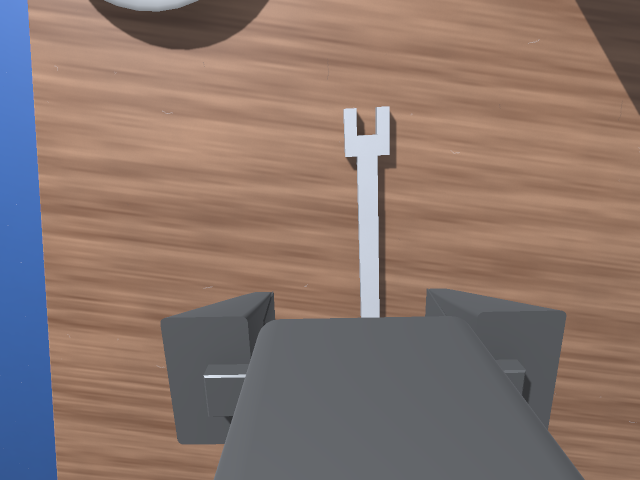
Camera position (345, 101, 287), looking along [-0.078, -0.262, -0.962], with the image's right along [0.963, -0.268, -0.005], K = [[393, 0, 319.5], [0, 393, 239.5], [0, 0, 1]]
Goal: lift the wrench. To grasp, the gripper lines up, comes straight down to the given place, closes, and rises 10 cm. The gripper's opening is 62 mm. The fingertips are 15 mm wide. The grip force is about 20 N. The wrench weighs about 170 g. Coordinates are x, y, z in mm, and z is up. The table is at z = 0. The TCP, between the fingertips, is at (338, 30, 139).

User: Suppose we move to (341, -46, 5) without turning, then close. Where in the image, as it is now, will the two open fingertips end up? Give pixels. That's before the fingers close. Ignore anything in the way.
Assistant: (327, 317) and (406, 316)

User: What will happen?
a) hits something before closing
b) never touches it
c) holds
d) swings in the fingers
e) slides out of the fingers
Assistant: c
